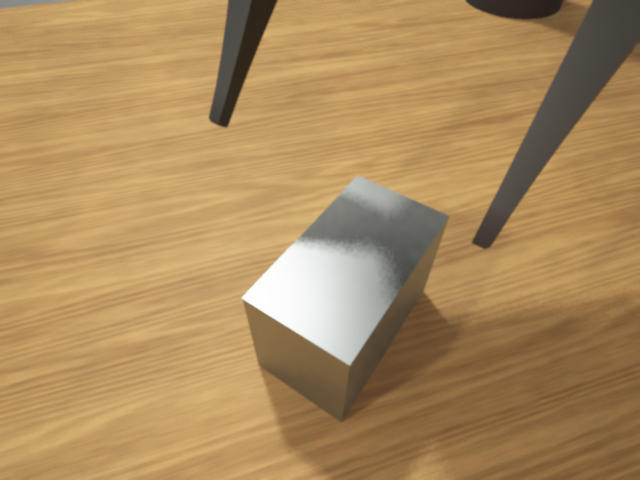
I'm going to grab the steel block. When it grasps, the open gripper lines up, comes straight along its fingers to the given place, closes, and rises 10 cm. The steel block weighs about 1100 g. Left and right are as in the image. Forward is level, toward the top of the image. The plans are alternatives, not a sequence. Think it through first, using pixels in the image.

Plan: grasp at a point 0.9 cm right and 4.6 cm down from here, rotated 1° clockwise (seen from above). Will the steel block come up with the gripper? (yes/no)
Open fingertips: [264, 224] and [458, 334]
Their height above the table: 3.5 cm
Way in: clear.
The fingers overlap it by 2.1 cm from their tips.
Width at the pads: 3.9 cm
Once gripped, the pads press on it head-on.
Weight: about 1100 g
Center of mass: [349, 293]
The pads can hold that.
Answer: yes

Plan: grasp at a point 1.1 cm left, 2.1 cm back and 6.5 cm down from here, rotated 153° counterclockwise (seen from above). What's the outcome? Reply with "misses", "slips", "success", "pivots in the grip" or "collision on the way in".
Open fingertips: [254, 266] and [357, 457]
Their height above the table: 1.7 cm
Way in: clear.
The fingers overlap it by 2.5 cm from their tips.
They meet a corner or a slope.
That's too steep for friction to hold.
Answer: slips

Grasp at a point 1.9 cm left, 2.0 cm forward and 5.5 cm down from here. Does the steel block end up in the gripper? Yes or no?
Open fingertips: [206, 203] and [368, 294]
Their height above the table: 2.7 cm
Way in: a finger hits the steel block at [404, 218].
Answer: No

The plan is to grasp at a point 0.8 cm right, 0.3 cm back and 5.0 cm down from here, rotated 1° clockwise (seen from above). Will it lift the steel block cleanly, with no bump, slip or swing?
Open fingertips: [262, 236] and [455, 348]
Their height above the table: 3.1 cm
Way in: clear.
The fingers overlap it by 2.6 cm from their tips.
Width at the pads: 3.9 cm
Once gripped, the pads press on it head-on.
Weight: about 1100 g
Center of mass: [349, 293]
The pads can hold that.
Answer: Yes

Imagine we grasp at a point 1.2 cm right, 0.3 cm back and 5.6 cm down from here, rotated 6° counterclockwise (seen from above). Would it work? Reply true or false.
Open fingertips: [265, 251] and [466, 342]
Their height above the table: 2.6 cm
Way in: clear.
The fingers overlap it by 3.3 cm from their tips.
Width at the pads: 4.1 cm
Once gripped, the pads press on it about 5° from head-on.
Weight: about 1100 g
Center of mass: [349, 293]
The pads can hold that.
Answer: true
